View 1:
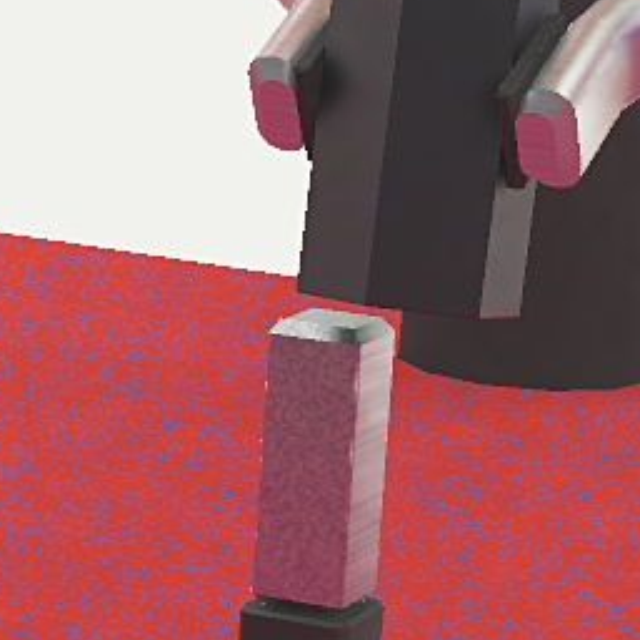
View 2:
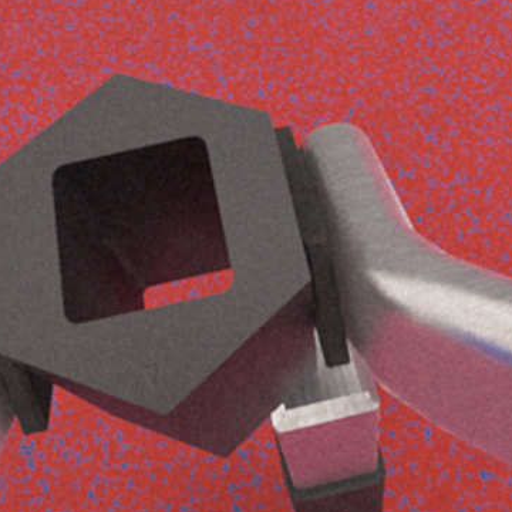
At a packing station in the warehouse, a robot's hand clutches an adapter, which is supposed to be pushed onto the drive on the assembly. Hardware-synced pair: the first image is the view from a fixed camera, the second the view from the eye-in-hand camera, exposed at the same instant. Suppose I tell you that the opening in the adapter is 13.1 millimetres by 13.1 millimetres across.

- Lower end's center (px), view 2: (203, 330)
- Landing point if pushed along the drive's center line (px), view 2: (208, 341)
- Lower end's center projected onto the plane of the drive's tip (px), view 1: (405, 337)
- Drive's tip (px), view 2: (313, 361)

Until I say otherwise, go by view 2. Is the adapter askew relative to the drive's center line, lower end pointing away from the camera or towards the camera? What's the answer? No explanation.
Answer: Away

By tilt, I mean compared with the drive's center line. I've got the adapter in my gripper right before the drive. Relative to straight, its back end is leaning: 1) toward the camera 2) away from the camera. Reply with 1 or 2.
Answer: 1
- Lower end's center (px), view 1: (407, 305)
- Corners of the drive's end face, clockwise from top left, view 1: (278, 318), (311, 306), (387, 317), (356, 330)

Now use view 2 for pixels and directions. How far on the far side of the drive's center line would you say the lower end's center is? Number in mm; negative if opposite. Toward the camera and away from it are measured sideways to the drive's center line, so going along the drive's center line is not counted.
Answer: 6.3

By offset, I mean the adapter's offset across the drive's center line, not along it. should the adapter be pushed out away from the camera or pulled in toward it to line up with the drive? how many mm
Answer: pulled in toward the camera, 6.3 mm
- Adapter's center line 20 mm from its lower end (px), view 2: (177, 288)
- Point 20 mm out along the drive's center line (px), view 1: (344, 161)
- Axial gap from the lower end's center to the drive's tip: 4.0 mm
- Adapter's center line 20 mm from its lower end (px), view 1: (427, 144)

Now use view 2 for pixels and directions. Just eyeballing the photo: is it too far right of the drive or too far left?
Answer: It's too far left.
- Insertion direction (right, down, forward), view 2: [0.14, 0.61, 0.78]
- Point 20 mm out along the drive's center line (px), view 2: (303, 299)
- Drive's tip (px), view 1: (333, 318)
